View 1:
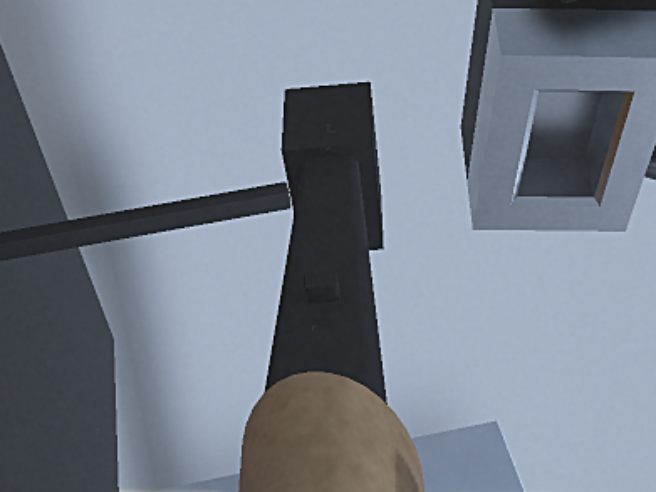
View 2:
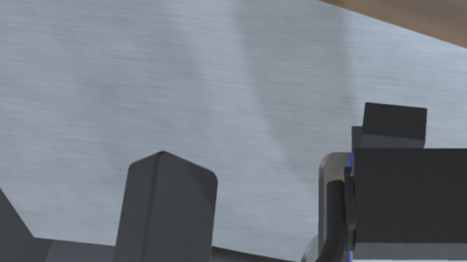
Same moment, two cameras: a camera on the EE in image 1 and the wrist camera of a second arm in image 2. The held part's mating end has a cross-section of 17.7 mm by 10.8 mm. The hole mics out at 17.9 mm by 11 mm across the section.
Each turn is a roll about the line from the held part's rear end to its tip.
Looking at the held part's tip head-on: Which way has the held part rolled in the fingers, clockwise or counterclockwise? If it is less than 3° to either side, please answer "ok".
clockwise

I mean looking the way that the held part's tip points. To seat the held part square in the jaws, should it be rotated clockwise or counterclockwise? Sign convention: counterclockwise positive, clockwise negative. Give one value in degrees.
-7

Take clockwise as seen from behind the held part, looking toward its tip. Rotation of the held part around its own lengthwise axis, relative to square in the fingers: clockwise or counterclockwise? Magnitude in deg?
counterclockwise, 7°

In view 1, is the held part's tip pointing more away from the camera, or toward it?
away

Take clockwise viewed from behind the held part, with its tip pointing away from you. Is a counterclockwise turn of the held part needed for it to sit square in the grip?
no
